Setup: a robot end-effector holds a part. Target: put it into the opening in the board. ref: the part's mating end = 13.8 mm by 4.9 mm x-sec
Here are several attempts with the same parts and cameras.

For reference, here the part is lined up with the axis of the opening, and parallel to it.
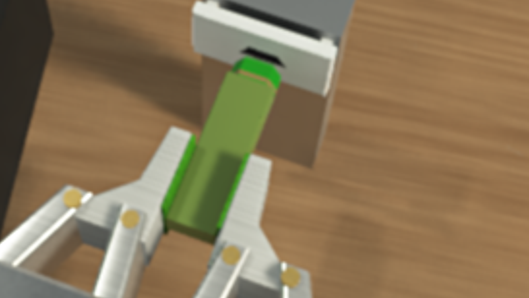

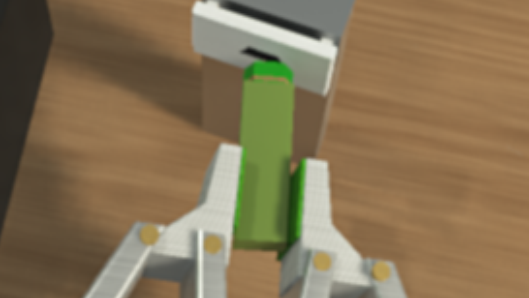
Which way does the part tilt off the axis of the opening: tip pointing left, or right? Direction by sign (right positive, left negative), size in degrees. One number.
-17
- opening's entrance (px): (262, 55)
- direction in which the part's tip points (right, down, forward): [0.03, -0.84, 0.54]

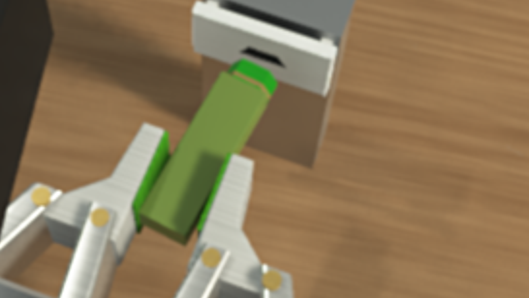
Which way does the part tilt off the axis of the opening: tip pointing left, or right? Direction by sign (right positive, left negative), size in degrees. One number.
7
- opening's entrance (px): (262, 55)
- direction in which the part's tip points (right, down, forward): [0.44, -0.73, 0.52]

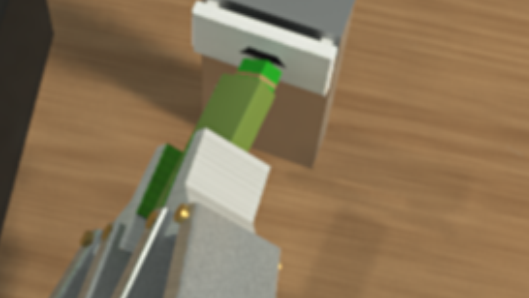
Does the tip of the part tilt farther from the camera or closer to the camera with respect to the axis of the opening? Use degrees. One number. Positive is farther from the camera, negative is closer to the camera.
-2
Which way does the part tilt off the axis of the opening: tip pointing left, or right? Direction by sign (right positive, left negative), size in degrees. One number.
4
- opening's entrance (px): (262, 55)
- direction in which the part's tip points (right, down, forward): [0.39, -0.78, 0.50]

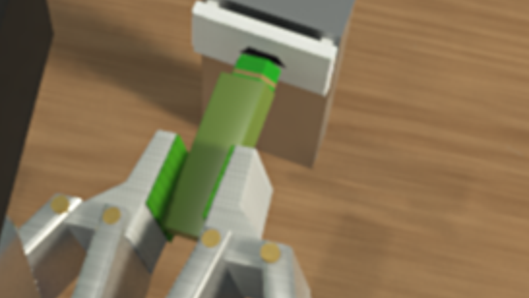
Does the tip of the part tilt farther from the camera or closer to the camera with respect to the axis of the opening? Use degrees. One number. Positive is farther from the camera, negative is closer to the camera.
-8
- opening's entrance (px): (262, 55)
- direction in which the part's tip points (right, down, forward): [0.33, -0.85, 0.42]

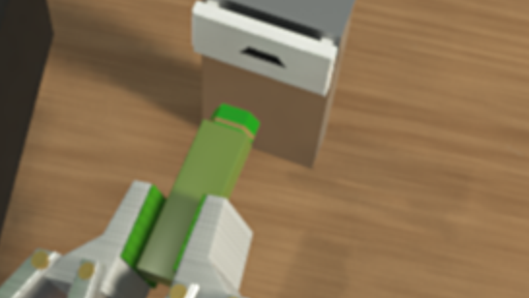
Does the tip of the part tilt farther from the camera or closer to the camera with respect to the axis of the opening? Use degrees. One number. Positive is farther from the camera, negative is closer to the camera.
-2
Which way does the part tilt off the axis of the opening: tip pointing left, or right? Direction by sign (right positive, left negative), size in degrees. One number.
1
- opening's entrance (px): (262, 55)
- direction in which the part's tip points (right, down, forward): [0.35, -0.79, 0.50]

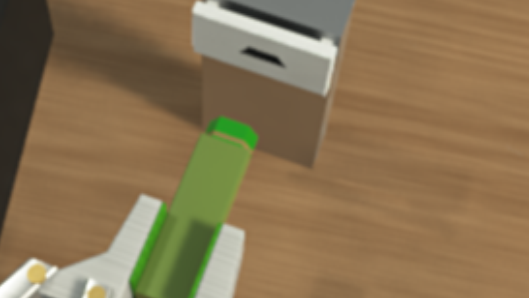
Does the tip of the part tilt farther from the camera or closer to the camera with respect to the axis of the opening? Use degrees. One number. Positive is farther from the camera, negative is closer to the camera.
0
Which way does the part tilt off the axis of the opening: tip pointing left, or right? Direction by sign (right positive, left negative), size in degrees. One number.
0
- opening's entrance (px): (262, 55)
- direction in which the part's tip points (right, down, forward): [0.32, -0.78, 0.53]

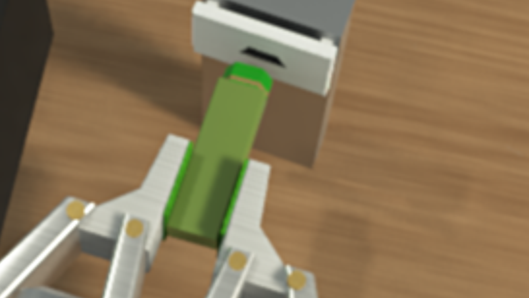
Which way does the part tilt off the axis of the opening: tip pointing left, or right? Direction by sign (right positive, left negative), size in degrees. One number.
-3
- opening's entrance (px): (262, 55)
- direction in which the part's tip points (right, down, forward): [0.27, -0.80, 0.54]
